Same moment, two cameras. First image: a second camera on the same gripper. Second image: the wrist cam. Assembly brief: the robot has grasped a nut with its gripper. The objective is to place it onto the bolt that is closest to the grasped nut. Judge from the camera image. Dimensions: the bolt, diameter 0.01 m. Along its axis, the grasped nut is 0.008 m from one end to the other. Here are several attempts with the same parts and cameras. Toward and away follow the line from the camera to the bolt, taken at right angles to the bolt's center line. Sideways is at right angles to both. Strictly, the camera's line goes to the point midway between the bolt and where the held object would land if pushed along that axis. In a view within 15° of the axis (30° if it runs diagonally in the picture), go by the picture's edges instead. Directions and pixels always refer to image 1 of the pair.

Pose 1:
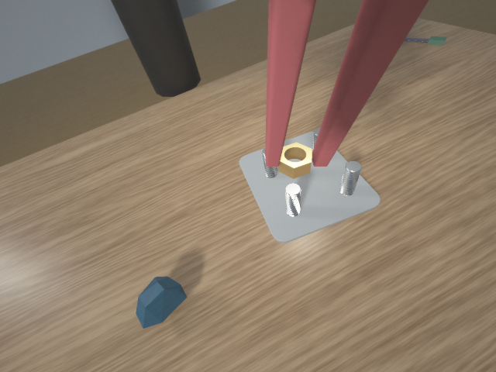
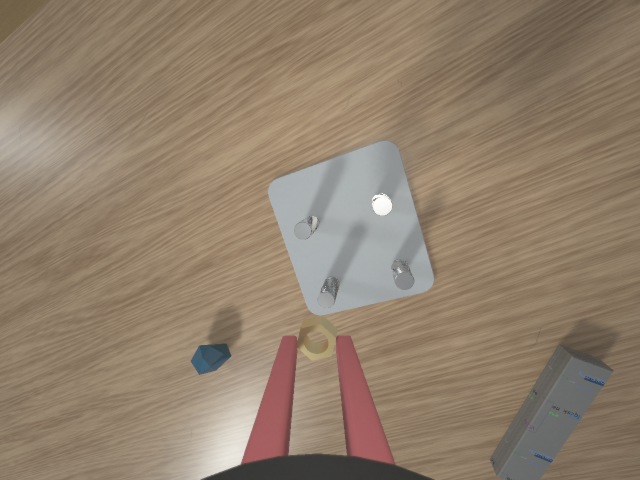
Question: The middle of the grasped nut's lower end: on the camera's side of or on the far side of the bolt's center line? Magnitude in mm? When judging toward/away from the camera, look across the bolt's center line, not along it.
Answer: 4.9 mm to the camera's side
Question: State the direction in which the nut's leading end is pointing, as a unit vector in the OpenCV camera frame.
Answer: [0.14, 0.62, 0.77]

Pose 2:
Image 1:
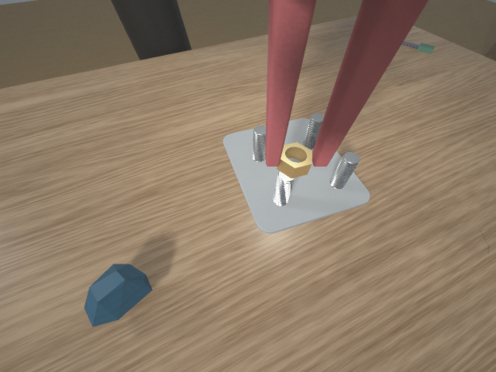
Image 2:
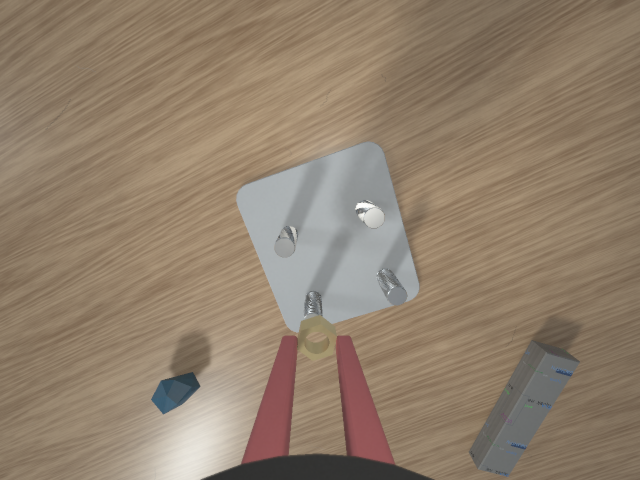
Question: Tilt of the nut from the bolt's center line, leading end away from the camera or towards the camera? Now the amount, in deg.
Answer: 1 degree towards
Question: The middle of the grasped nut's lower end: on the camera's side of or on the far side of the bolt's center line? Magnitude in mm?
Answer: 0.0 mm
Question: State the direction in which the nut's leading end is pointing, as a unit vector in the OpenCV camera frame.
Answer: [-0.03, 0.59, 0.81]

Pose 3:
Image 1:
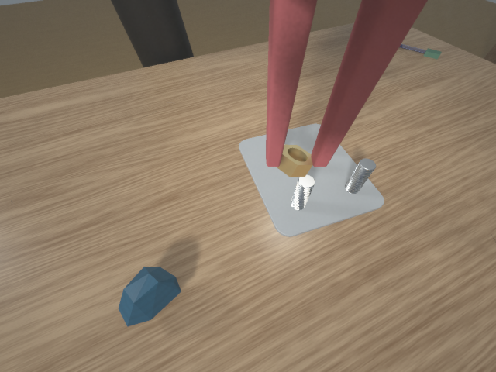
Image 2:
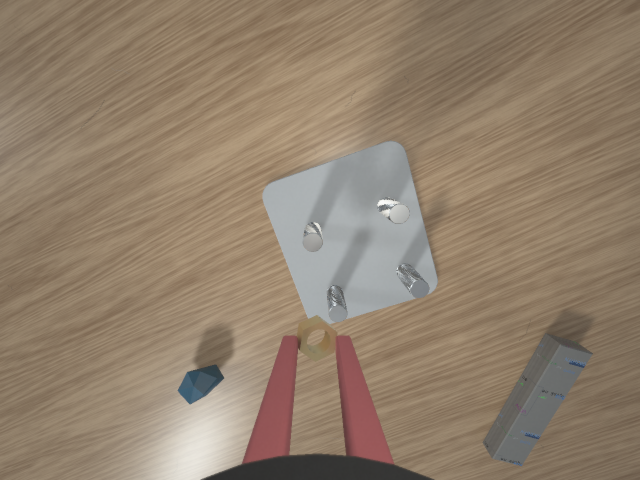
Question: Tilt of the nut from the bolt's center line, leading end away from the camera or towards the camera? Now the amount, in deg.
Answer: 15 degrees towards
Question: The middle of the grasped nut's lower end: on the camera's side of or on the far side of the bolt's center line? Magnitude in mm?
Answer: 6.6 mm to the camera's side
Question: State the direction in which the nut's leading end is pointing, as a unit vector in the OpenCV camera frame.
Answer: [-0.28, 0.69, 0.67]

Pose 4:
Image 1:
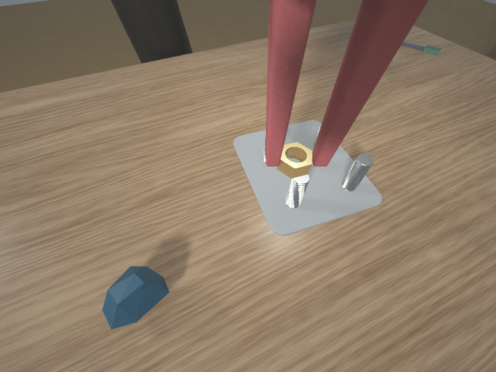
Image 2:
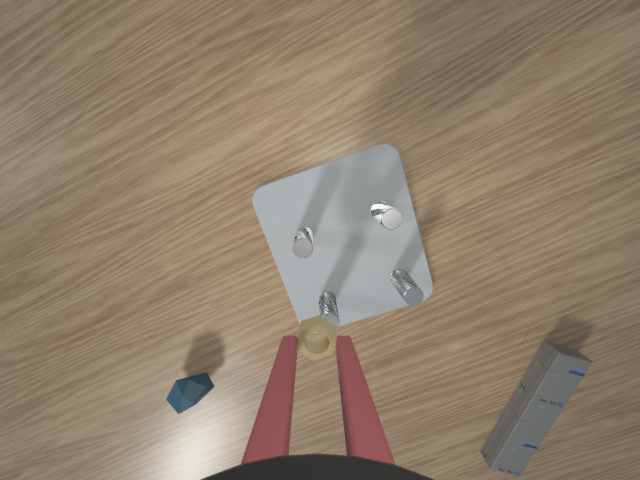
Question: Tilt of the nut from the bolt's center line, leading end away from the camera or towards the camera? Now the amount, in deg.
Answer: 0 degrees
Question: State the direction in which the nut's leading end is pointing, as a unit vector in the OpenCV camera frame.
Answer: [-0.03, 0.57, 0.82]

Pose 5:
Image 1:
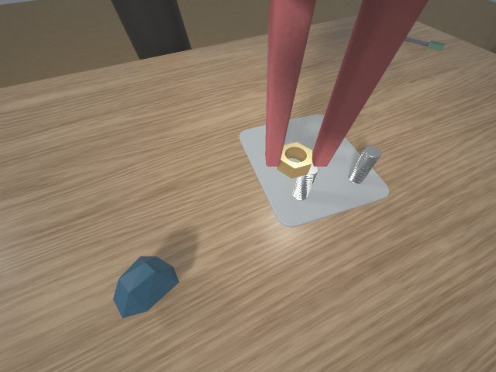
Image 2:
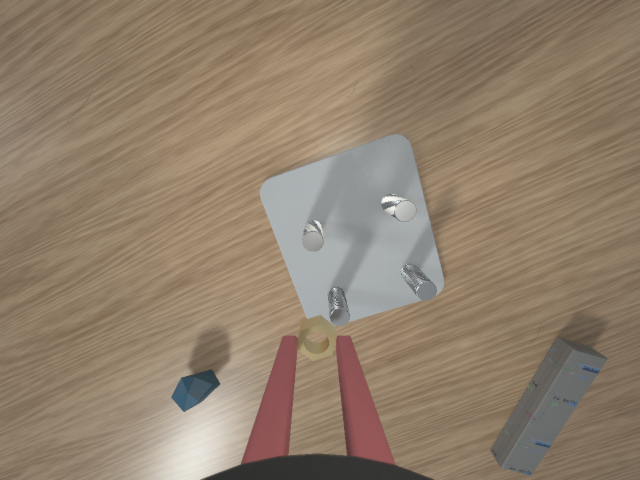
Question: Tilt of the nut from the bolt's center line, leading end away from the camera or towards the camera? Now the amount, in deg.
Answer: 0 degrees
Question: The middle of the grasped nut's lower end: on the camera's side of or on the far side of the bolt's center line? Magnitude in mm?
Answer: 7.8 mm to the camera's side
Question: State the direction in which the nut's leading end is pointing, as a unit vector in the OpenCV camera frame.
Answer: [0.00, 0.59, 0.81]

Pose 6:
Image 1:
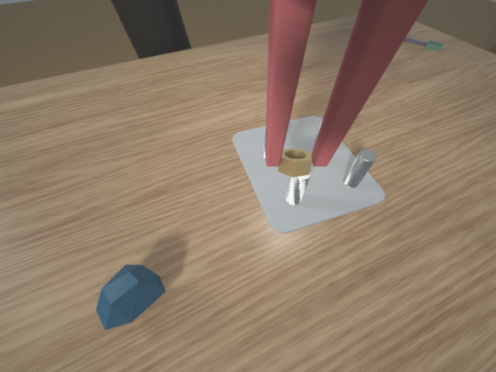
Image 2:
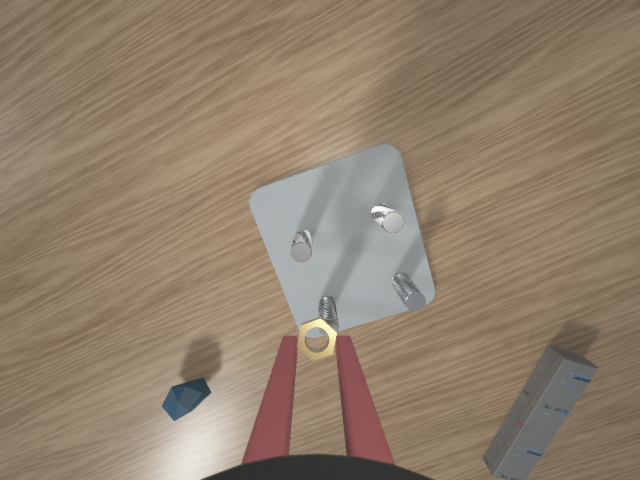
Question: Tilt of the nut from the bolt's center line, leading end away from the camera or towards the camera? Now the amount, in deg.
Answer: 21 degrees towards
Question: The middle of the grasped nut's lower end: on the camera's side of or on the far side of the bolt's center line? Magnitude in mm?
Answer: 3.5 mm to the camera's side
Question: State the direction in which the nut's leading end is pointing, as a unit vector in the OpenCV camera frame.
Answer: [0.00, 0.86, 0.52]
